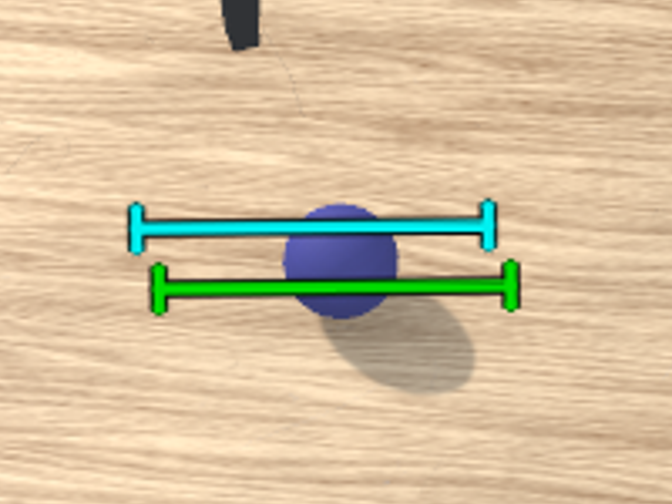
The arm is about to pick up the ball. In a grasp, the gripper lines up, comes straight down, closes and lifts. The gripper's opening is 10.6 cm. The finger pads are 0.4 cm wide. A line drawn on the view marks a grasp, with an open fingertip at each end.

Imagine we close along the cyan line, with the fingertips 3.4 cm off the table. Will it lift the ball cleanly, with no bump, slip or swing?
No.
